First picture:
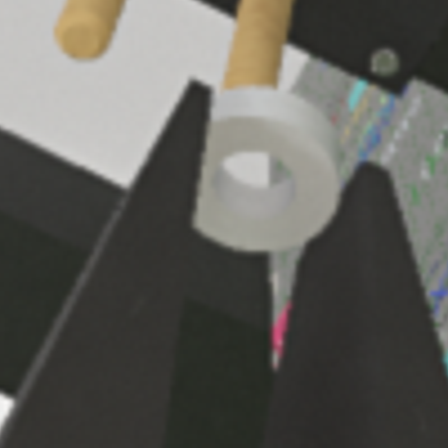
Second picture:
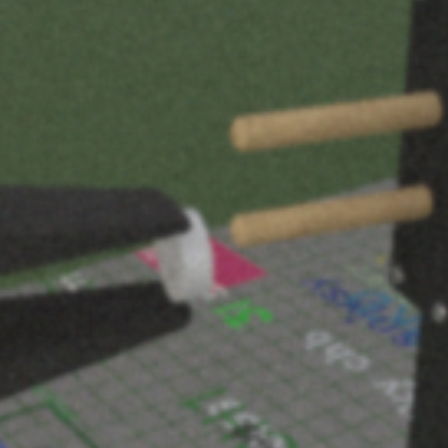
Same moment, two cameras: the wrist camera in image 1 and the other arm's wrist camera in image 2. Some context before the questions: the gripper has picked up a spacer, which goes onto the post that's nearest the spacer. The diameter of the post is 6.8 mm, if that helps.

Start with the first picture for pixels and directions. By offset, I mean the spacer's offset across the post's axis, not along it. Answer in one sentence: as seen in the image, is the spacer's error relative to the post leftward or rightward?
Its error is rightward.
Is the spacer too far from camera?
No
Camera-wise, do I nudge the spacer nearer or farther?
farther
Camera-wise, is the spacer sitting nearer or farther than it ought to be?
nearer
